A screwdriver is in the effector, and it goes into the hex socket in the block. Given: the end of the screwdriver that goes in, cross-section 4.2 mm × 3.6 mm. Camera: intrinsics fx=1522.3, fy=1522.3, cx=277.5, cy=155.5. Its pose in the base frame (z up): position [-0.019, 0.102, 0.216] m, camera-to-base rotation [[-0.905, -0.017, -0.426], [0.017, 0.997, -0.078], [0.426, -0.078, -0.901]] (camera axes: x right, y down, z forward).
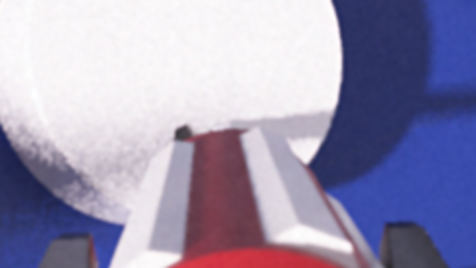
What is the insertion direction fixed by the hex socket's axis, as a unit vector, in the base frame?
[0.00, 0.00, -1.00]

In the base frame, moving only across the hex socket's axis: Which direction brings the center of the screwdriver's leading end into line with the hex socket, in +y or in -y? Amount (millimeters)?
0 mm

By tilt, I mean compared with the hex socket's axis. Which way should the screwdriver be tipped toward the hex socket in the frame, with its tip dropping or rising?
dropping

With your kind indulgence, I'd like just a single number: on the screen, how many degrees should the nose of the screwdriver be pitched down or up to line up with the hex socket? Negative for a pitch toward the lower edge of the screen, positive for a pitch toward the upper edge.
-4.8°

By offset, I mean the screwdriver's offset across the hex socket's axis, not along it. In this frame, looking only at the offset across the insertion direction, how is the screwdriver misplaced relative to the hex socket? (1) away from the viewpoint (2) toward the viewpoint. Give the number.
1

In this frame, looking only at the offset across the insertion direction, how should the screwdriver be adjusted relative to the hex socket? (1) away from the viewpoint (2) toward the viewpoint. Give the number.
2

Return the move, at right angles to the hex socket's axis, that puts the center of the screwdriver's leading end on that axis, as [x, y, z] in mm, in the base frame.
[4.2, 0.4, 0.0]

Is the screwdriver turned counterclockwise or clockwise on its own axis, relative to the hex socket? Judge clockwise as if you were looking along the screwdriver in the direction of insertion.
Clockwise

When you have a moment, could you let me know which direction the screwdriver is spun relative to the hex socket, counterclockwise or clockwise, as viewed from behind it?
Clockwise

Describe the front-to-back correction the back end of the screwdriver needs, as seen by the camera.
Leaning away from the camera

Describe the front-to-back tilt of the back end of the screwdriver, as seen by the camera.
Leaning toward the camera
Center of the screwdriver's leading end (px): [222, 135]
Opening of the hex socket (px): [187, 139]
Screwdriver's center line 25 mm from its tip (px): [223, 152]
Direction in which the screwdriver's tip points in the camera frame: [-0.05, -0.10, 0.99]
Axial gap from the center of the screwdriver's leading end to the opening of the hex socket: 2 mm
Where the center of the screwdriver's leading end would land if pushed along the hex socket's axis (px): [215, 136]
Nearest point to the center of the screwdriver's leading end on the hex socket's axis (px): [193, 137]
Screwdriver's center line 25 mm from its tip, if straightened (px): [300, 117]
